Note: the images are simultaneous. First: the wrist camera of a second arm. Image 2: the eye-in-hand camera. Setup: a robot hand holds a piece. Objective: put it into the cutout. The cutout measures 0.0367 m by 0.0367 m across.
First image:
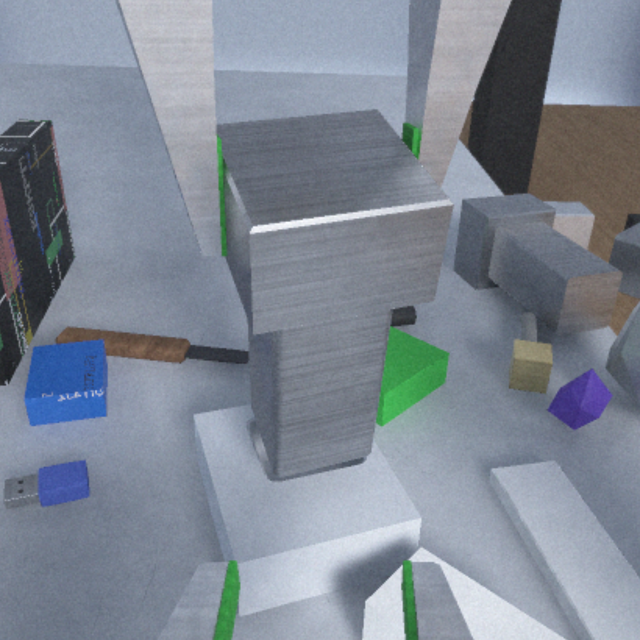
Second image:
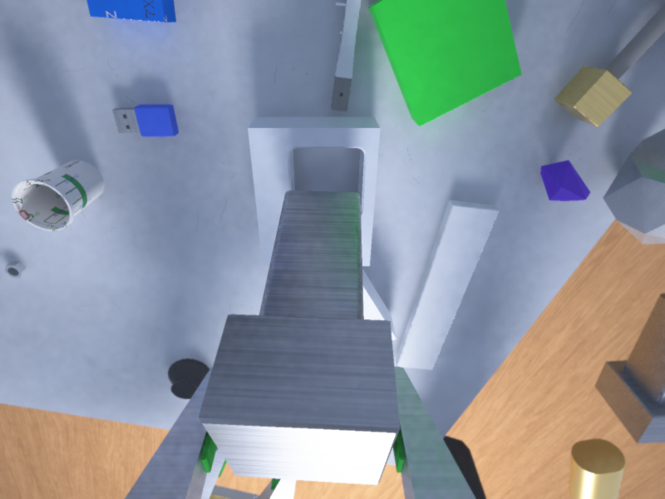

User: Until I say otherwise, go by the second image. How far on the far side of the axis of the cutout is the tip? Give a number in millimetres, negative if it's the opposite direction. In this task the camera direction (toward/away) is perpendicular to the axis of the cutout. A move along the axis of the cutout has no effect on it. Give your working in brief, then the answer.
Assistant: The second image: tip at (322, 220), cutout at (326, 184)
The first image: tip at (310, 427), cutout at (304, 439)
Let g be the gap along the axis, d the offset away from the second image's camera, and s the offset to the right in the second image
s ≈ -2.0 mm
In the second image it looks 17.5 mm out along the axis: 0.37 g + 0.93 d + 0.01 s = 17.5
In the first image it looks 4.5 mm out along the axis: 0.78 g - 0.6 d + 0.19 s = 4.5
Solving: g = 15.9 mm, d = 12.5 mm
So: +12.5
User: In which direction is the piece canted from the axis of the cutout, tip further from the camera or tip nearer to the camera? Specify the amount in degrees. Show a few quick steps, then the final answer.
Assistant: If it were straight, the piece would be seen about 28° from end-on
It's seen about 41° from end-on
Its back end leans 41 - 28 = 13° further from the camera, so its tip points nearer to the camera
So: 13° nearer
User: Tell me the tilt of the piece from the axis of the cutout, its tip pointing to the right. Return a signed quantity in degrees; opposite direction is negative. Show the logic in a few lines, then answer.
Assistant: Tip at (322, 220)
50 mm back along its center line: (315, 303)
If it were straight, that would be at (322, 282)
The difference has a component of 6.7 px to the left
At about 2.6 px/mm, that's 6.7 / 2.6 = 2.6 mm
Its back end leans asin(2.6 / 50) = 3° that way, so its tip points to the right
So: +3
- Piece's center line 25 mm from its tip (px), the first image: (312, 378)
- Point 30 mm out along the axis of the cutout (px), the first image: (305, 374)
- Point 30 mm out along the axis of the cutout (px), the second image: (327, 210)
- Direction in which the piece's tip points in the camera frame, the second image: [0.05, -0.70, 0.71]
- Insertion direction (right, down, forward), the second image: [0.00, -0.52, 0.85]
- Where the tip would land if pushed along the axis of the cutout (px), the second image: (322, 206)
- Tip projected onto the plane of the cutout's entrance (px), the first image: (309, 461)
